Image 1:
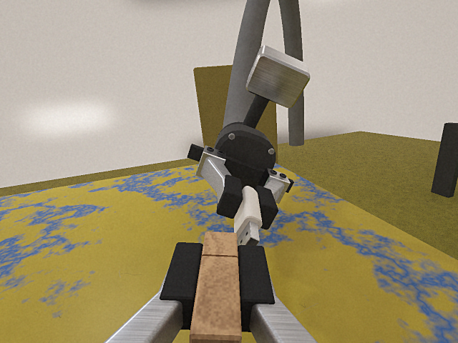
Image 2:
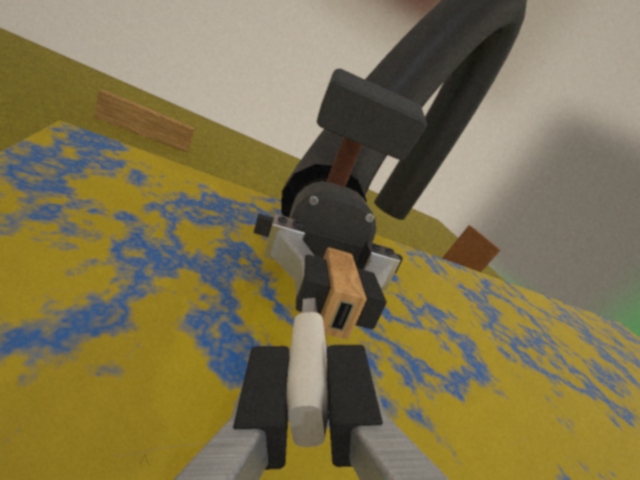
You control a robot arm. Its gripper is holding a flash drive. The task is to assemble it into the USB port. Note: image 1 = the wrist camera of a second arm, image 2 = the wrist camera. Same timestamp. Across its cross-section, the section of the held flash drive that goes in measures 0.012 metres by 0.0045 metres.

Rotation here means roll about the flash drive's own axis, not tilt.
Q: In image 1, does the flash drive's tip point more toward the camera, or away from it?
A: toward

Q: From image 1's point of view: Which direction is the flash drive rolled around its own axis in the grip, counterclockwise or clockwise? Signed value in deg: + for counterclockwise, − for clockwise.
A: -6
